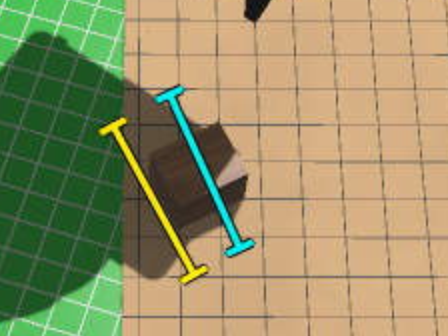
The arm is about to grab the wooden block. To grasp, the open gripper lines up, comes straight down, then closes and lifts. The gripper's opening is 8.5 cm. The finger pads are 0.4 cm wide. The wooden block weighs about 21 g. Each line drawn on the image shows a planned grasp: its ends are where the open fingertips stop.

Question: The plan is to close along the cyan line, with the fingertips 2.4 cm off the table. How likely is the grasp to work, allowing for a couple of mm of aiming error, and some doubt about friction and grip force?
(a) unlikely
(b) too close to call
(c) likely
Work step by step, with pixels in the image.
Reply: Open fingertips: (169, 94) and (239, 248)
Way in: clear.
The fingers overlap it by 0.7 cm from their tips.
Width at the pads: 2.9 cm
Once gripped, the pads press on it about 5° from head-on.
Weight: about 21 g
Center of mass: (197, 176), 0.2 cm horizontally from the middle of where it's gripped
The pads can hold that.
Answer: c
